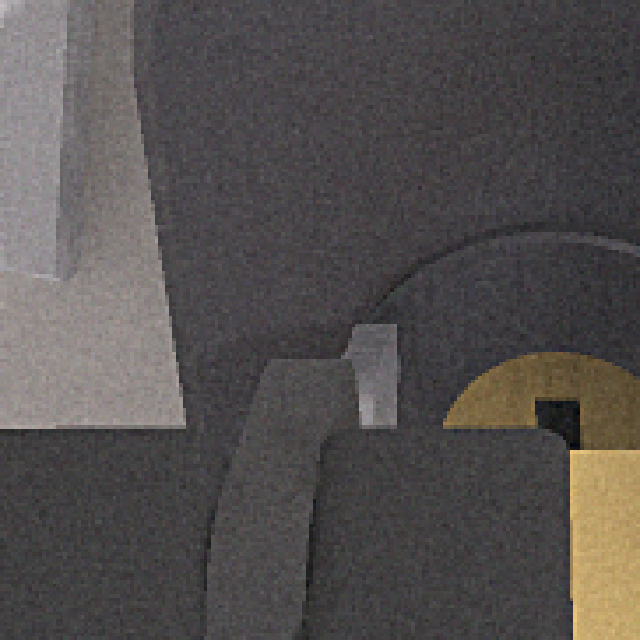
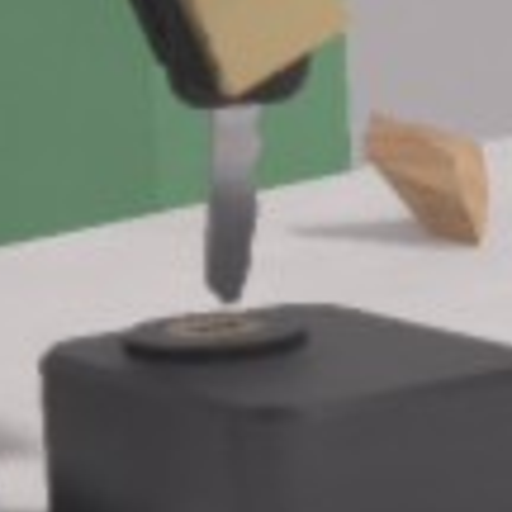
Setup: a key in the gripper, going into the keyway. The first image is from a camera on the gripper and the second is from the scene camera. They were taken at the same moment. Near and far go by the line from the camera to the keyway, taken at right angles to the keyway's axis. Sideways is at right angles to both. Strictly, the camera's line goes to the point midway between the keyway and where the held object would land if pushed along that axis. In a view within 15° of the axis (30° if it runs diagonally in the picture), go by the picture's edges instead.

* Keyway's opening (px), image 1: x=562, y=474
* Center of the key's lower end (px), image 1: x=380, y=345
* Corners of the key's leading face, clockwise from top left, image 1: x=363, y=323, x=397, y=323, x=398, y=367, x=364, y=367
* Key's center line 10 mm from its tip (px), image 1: x=367, y=410
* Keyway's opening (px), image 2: x=214, y=327
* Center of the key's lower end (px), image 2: x=229, y=302
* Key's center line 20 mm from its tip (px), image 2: x=234, y=174
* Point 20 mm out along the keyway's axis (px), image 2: x=206, y=192
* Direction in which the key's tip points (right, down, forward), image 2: [-0.08, 0.94, 0.32]
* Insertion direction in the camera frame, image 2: [0.03, 0.98, 0.19]
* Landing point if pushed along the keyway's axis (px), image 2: x=229, y=312
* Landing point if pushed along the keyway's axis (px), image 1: x=387, y=336
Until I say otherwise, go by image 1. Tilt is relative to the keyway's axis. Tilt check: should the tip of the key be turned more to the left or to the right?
right
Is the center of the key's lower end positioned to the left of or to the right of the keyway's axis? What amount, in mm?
12 mm left
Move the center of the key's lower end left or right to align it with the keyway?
Right
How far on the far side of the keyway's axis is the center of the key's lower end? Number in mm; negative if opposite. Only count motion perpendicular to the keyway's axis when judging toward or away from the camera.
-2
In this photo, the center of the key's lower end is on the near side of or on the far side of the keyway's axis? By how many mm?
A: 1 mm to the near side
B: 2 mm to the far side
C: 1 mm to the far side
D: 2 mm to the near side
D
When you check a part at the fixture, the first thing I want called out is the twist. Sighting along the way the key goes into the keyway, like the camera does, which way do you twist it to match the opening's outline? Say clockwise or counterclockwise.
counterclockwise
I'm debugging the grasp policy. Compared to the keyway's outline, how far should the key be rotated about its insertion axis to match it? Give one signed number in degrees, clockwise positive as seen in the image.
-4°
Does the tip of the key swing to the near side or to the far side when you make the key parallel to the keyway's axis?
Near side
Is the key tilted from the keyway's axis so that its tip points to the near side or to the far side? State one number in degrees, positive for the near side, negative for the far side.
-5
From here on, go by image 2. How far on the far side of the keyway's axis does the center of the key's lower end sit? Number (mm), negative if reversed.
12
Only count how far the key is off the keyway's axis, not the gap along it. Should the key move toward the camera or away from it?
toward
